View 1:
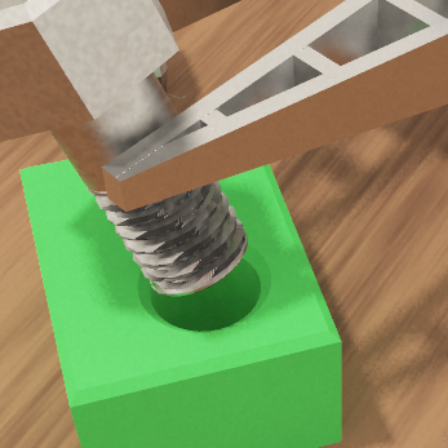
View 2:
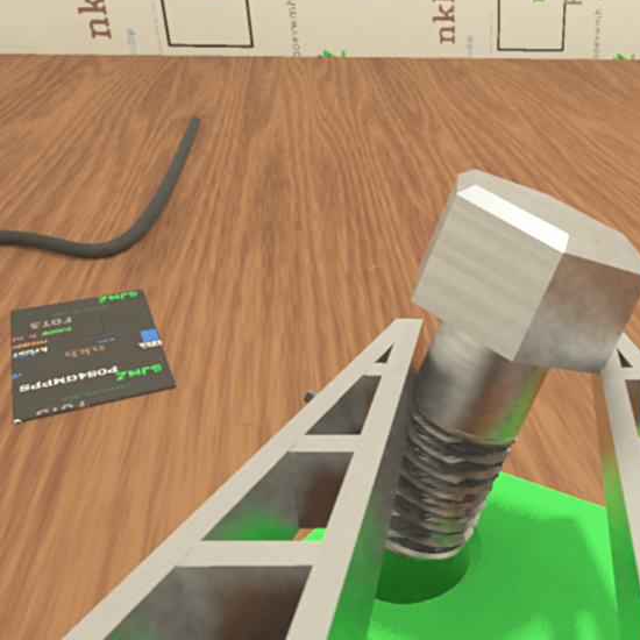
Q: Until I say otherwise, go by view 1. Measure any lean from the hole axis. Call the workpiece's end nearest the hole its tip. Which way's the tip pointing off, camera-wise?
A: Toward the camera.
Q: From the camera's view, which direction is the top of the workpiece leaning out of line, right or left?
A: Left
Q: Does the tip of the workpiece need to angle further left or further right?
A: Further left
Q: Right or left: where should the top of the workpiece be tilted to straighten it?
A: right
